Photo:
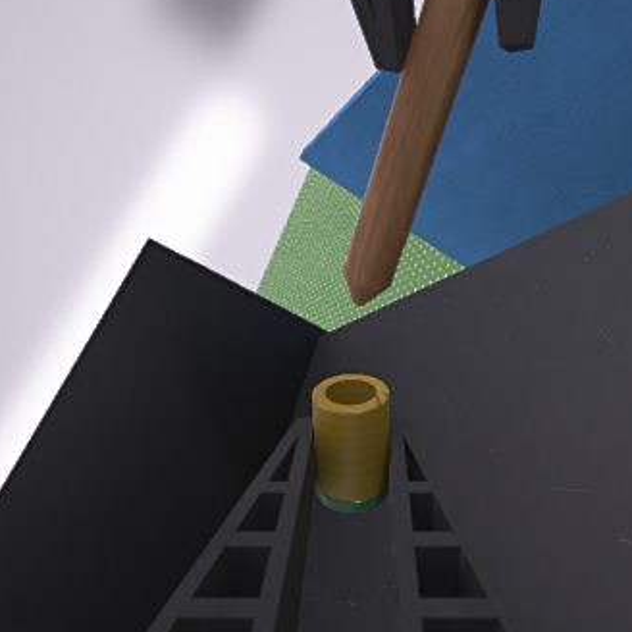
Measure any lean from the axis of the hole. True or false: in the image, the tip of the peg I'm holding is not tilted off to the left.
False
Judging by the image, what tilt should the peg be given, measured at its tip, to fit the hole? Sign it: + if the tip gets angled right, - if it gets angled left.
17°
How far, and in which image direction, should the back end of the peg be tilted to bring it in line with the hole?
17° to the left
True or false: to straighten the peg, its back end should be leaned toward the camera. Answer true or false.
false
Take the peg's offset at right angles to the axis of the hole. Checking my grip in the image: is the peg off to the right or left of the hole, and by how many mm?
Right, 2.4 mm
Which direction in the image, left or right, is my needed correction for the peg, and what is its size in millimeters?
Left, 2.4 mm
